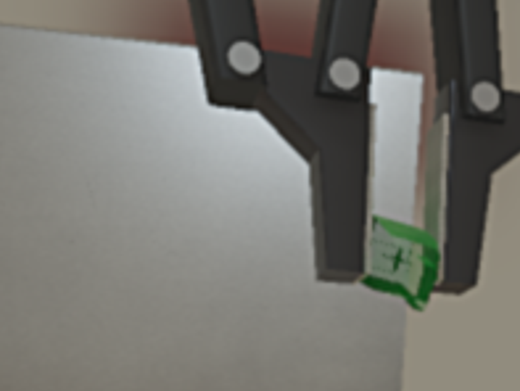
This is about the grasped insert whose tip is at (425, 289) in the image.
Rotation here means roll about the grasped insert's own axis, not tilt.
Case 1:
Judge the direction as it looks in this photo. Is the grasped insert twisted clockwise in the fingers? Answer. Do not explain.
Yes
